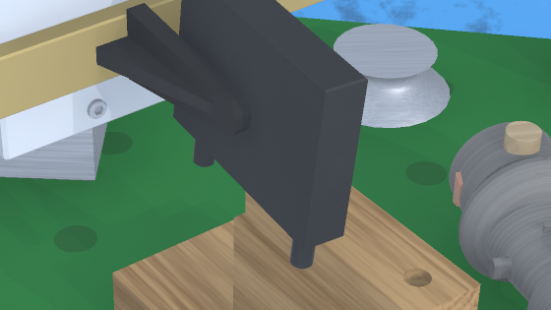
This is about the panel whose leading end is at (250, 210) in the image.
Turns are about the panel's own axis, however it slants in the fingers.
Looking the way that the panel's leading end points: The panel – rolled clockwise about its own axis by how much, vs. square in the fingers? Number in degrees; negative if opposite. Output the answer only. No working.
3.4
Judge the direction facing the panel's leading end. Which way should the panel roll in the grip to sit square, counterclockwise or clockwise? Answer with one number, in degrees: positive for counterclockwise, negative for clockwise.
-3.4
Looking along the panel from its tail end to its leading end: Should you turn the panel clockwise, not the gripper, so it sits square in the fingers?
no
